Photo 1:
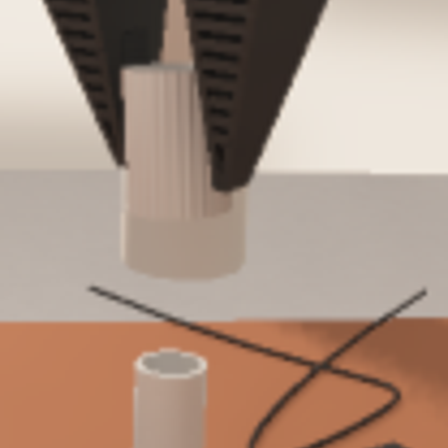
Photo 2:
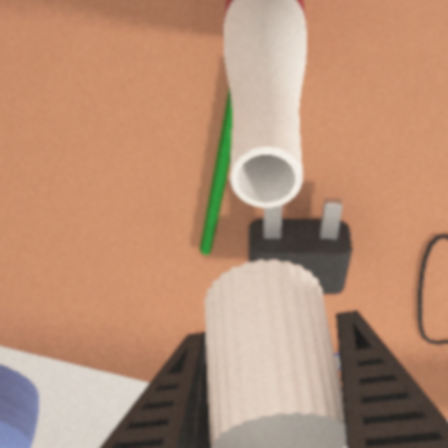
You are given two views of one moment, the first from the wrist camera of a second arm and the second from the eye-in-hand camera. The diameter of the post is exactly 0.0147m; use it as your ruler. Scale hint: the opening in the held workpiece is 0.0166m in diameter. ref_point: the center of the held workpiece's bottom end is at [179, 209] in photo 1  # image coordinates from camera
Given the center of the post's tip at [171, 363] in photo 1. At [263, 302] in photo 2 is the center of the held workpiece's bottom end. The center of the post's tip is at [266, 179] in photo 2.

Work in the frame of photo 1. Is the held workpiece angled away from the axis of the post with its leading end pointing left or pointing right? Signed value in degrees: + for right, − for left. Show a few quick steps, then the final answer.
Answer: Leading end at [179, 209]
20 mm back along its center line: [177, 106]
If it were straight, that would be at [184, 107]
The difference has a component of 7.1 px left
At about 5.21 px/mm, that's 7.1 / 5.21 = 1.4 mm
Its tail end leans asin(1.4 / 20) = 4° that way, so its leading end points right
Answer: 4

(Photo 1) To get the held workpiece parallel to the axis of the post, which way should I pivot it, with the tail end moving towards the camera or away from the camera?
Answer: towards

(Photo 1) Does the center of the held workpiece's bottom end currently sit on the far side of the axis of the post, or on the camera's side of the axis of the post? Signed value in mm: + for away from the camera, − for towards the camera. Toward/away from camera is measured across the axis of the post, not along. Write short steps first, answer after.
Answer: Photo 1: leading end at [179, 209], post at [171, 363]
Photo 2: leading end at [263, 302], post at [266, 179]
Let g be the gap along the axis, d the offset away from photo 1's camera, and s the offset to the right in photo 1
s ≈ 0.3 mm
In photo 1 it looks 29.7 mm out along the axis: 0.93 g + 0.37 d = 29.7
In photo 2 it looks -0.7 mm across the axis (right is positive): 0.8 d - 0.6 s = -0.7
Solving: g = 32.2 mm, d = -0.6 mm
Answer: -0.6
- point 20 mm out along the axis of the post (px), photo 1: [175, 268]
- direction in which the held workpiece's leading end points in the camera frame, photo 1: [0.03, 0.98, 0.17]
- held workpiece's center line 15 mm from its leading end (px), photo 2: [272, 374]
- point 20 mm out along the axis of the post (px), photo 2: [267, 251]
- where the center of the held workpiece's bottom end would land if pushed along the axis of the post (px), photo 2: [263, 179]
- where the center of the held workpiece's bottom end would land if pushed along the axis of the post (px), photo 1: [173, 364]

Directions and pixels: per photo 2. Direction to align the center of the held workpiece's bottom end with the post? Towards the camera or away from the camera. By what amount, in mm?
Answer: 0.1 mm away
